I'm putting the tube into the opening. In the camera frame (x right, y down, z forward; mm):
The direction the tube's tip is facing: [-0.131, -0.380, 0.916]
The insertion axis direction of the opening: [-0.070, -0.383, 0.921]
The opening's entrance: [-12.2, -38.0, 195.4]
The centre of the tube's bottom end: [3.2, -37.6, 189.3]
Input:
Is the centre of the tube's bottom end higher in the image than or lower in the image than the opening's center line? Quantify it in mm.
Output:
higher, 2 mm
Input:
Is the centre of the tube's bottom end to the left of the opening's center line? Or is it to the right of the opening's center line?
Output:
right
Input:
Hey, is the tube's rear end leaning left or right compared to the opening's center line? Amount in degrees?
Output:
right, 3.5°
